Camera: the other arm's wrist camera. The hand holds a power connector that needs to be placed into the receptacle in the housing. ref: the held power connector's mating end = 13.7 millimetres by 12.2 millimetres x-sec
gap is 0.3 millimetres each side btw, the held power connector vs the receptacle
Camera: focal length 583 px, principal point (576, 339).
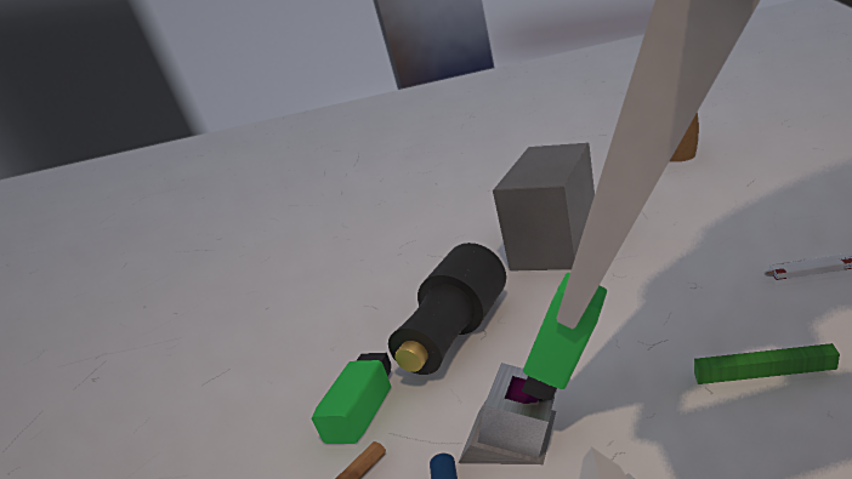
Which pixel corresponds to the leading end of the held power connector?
(539, 387)

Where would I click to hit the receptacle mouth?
(523, 391)

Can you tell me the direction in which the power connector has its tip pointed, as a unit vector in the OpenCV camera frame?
[-0.36, 0.76, 0.55]

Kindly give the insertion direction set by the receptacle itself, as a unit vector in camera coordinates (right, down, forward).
[-0.22, 0.78, 0.59]

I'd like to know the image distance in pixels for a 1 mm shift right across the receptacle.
2.5

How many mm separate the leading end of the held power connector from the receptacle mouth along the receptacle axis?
1.7 mm

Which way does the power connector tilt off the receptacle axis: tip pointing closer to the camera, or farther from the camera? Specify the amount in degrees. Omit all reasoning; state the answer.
2 degrees closer

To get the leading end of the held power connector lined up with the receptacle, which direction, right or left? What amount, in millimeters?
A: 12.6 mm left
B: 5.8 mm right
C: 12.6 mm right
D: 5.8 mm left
D

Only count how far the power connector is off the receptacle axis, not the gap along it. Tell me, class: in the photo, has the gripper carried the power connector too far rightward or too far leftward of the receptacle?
It has carried it too far rightward.

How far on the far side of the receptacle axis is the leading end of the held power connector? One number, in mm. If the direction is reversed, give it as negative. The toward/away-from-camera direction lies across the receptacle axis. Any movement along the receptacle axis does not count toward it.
2.2

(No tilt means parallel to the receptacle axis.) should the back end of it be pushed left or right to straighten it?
left

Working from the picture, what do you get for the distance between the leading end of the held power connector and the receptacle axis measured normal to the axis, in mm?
6.3
